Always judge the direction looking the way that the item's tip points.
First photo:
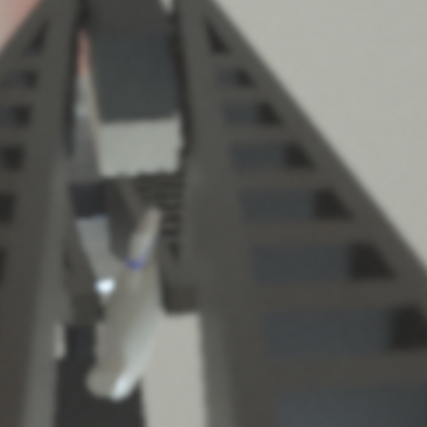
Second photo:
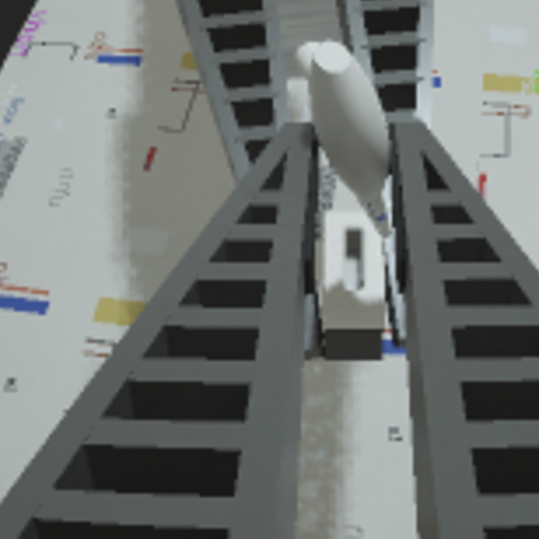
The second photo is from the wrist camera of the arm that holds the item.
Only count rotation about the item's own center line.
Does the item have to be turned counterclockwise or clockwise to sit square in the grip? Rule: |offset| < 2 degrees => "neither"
clockwise

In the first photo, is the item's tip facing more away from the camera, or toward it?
toward
